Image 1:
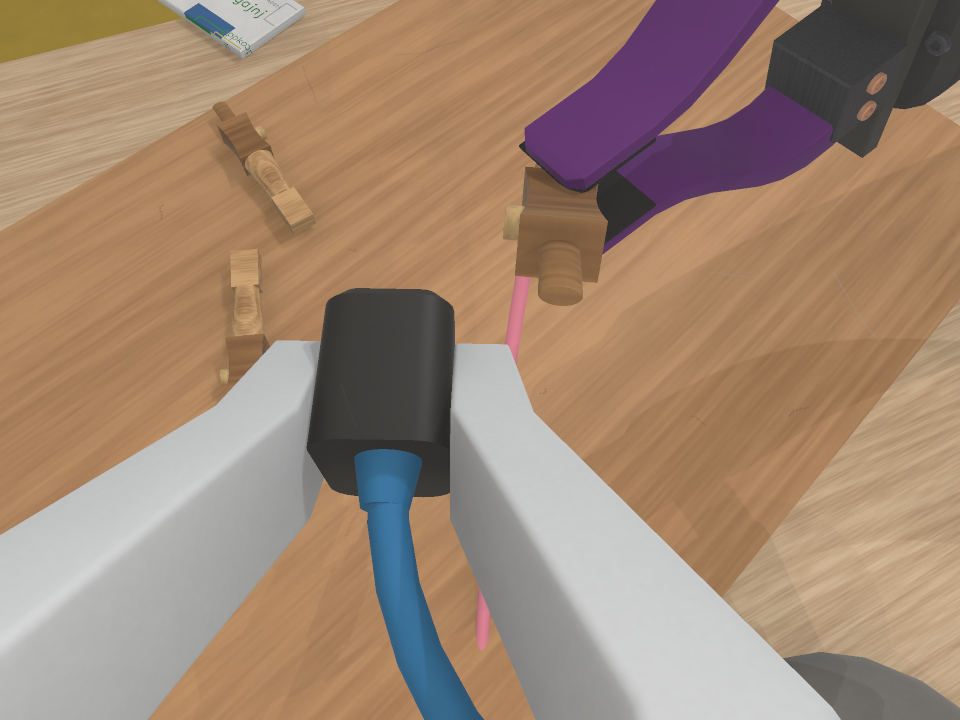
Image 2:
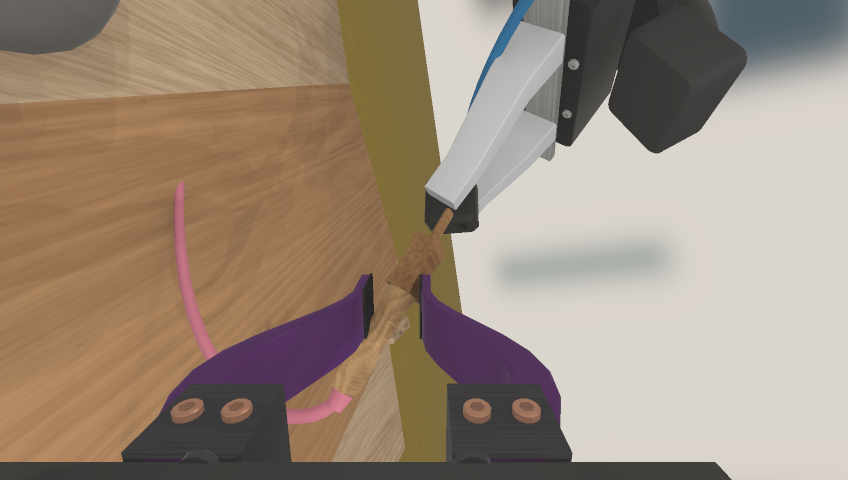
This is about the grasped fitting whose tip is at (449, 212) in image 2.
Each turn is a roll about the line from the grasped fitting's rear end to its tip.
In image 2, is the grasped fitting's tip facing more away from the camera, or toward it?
Away

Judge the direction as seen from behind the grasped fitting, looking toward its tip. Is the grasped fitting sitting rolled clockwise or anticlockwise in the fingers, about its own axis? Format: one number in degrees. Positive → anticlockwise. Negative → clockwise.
15

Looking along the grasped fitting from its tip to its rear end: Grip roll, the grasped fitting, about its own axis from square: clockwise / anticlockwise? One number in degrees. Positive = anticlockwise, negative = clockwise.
-15

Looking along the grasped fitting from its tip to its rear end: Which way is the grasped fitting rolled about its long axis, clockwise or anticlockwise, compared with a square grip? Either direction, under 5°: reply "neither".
Clockwise
